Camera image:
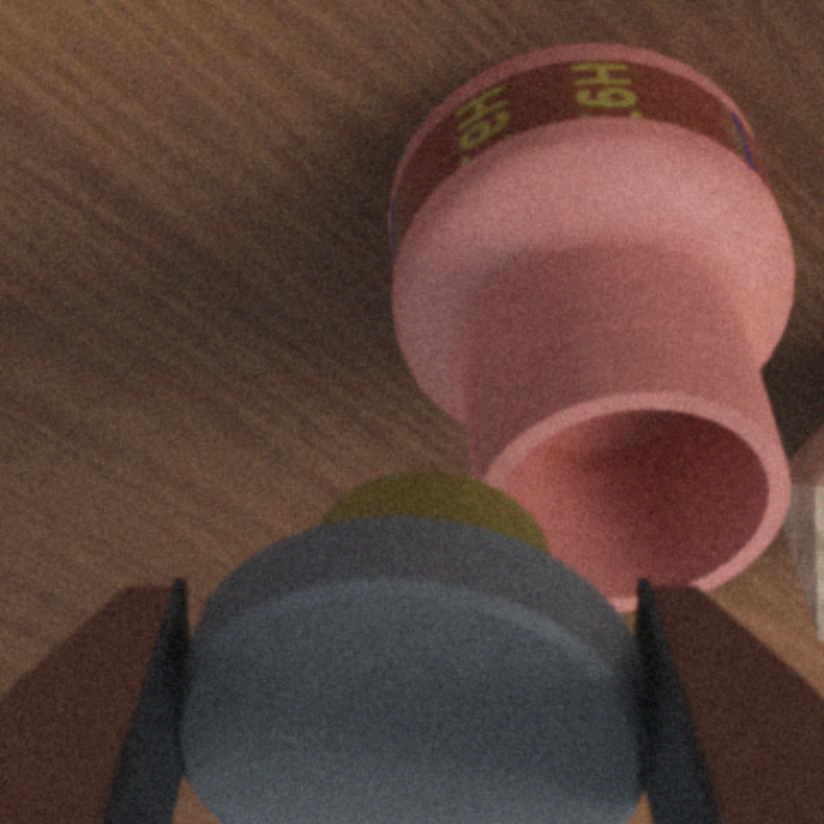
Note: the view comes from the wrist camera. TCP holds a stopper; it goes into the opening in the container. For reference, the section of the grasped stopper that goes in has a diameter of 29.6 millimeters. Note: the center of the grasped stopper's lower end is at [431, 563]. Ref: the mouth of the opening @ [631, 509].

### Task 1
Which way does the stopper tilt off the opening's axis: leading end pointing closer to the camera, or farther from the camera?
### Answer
Farther

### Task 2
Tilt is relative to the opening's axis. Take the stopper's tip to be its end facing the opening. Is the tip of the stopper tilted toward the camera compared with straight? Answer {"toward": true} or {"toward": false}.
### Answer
{"toward": false}

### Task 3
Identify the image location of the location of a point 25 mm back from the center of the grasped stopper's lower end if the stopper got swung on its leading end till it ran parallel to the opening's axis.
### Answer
[443, 778]

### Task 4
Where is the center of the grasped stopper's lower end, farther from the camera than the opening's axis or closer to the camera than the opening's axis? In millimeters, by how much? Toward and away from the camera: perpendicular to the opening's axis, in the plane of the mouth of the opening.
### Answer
Closer, 10.1 mm

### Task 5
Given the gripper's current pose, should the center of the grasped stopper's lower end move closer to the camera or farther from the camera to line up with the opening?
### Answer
Farther

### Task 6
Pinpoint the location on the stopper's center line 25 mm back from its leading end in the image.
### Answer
[407, 759]

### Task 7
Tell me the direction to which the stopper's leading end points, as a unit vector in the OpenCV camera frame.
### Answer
[0.09, -0.61, 0.79]

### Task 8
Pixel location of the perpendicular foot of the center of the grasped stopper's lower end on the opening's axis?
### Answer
[649, 604]

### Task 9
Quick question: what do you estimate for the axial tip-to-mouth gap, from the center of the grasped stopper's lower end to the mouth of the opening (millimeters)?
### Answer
13.4 mm

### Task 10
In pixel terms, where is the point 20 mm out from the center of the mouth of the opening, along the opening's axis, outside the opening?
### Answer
[658, 655]

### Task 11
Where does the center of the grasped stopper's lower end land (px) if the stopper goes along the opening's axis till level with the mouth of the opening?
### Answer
[426, 468]

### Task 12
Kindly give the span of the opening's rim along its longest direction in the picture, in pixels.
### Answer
275 px

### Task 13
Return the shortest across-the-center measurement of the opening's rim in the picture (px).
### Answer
186 px

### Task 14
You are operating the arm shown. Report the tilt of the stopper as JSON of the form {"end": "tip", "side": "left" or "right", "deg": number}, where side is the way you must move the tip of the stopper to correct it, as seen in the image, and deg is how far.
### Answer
{"end": "tip", "side": "left", "deg": 6}

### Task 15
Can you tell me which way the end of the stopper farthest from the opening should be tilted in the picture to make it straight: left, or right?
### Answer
Right

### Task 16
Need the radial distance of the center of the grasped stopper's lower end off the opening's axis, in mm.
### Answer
23.6 mm
